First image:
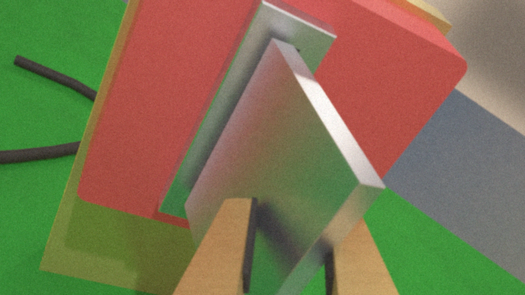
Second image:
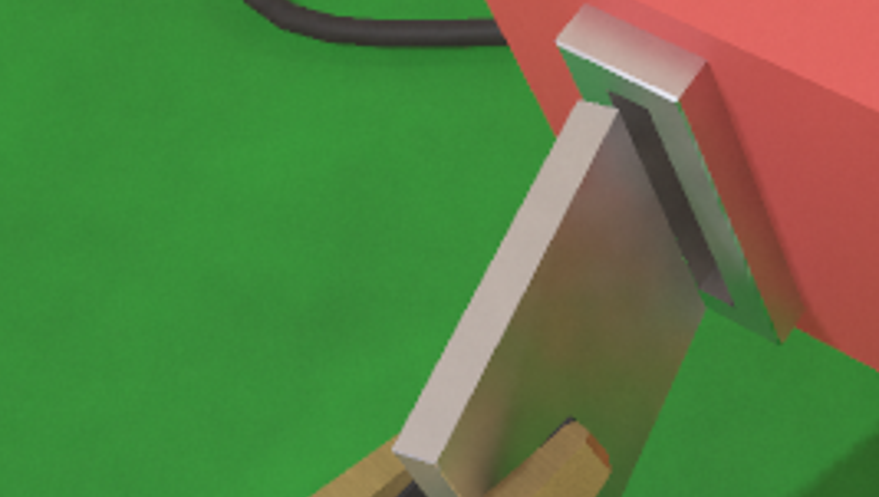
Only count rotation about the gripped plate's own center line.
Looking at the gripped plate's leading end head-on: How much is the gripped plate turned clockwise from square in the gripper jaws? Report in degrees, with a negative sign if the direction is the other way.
-29

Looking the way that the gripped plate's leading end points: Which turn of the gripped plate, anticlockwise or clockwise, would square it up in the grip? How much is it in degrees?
Anticlockwise, 29 degrees

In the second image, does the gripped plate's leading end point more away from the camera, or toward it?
Away
